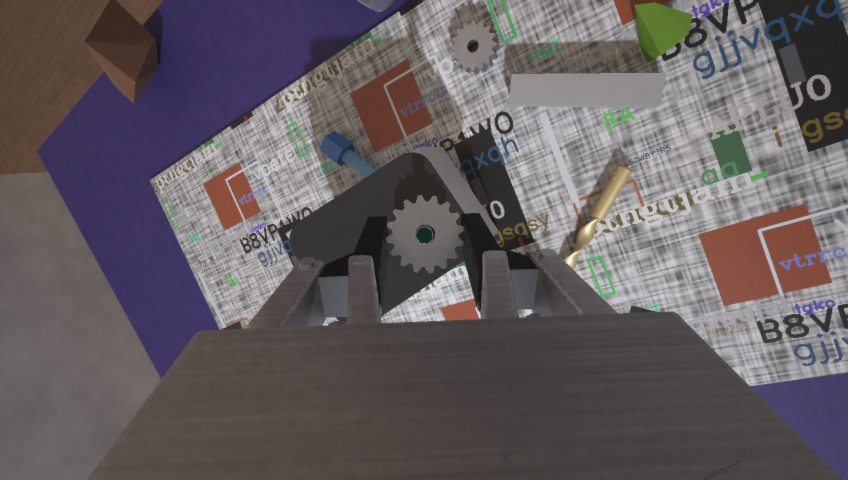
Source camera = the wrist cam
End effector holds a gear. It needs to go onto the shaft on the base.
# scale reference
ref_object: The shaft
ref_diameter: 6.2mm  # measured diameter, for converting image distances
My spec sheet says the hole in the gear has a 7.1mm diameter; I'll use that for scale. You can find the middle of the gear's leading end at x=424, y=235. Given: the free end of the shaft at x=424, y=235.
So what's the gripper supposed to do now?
It's lined up and straight, so guide it straight on.
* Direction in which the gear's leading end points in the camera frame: [-0.04, 0.04, 1.00]
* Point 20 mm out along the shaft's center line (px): x=426, y=233
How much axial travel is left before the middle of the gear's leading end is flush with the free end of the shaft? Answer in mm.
Hard to tell when looking along the axis: about 0 to 13 mm. A look from the side would help.
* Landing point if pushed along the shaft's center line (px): x=424, y=235
